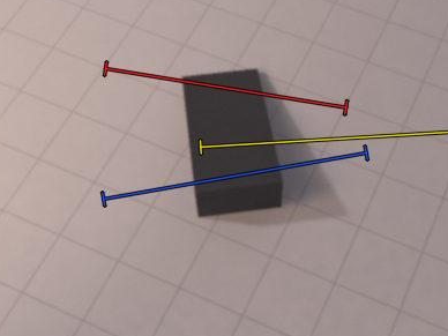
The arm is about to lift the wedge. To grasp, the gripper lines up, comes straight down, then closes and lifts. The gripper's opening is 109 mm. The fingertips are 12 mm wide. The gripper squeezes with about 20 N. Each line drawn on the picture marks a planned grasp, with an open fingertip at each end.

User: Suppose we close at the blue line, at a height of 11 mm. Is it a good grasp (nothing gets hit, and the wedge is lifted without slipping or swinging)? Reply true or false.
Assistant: true
